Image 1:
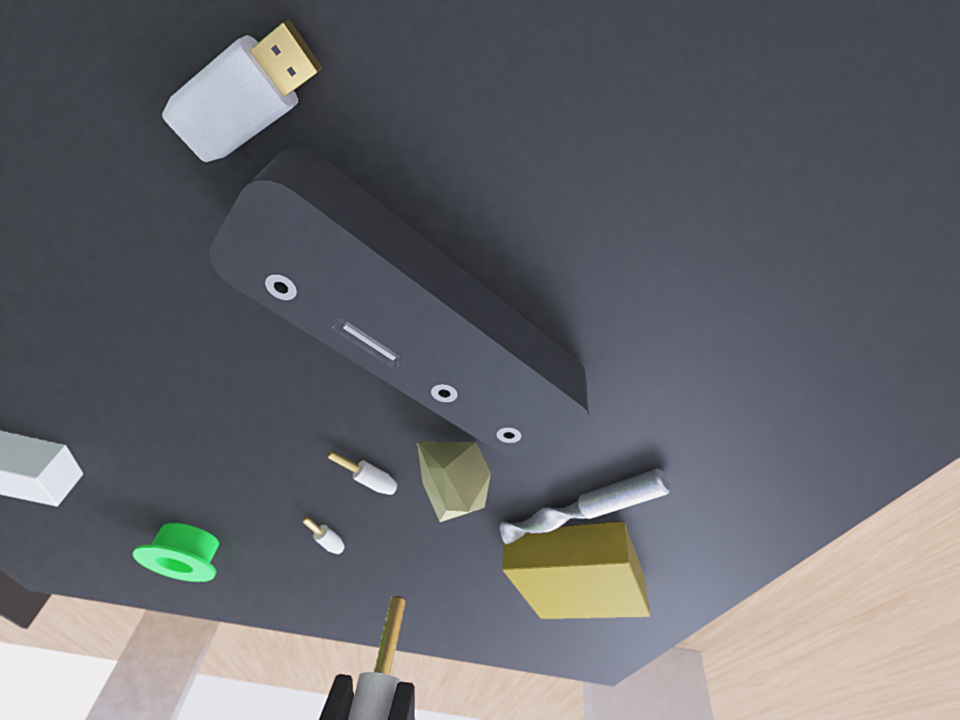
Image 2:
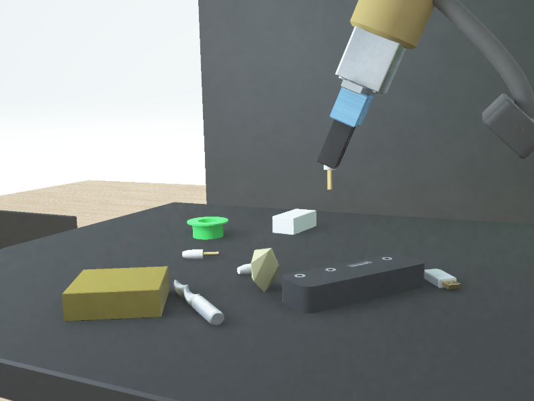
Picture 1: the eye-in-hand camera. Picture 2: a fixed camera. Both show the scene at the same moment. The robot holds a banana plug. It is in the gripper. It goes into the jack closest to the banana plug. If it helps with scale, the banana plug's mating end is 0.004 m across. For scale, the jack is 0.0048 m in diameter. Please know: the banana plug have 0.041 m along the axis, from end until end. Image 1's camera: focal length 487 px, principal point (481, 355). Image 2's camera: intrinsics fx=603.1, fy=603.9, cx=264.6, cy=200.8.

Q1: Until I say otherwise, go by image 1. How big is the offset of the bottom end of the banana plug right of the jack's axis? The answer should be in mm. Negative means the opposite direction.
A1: -0.6
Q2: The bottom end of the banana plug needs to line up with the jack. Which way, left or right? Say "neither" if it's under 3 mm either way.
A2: neither
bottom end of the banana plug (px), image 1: (398, 598)
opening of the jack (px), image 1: (444, 393)
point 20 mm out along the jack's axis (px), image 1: (434, 437)
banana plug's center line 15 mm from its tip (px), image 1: (383, 663)
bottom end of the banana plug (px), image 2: (329, 189)
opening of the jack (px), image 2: (330, 269)
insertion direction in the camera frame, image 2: [0.03, 0.99, 0.16]
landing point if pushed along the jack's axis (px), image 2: (330, 269)
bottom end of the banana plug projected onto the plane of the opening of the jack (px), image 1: (442, 393)
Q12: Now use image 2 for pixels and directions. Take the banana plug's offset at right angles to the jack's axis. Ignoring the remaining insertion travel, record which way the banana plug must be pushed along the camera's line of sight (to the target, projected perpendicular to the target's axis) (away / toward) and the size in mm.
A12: Toward, 0.8 mm
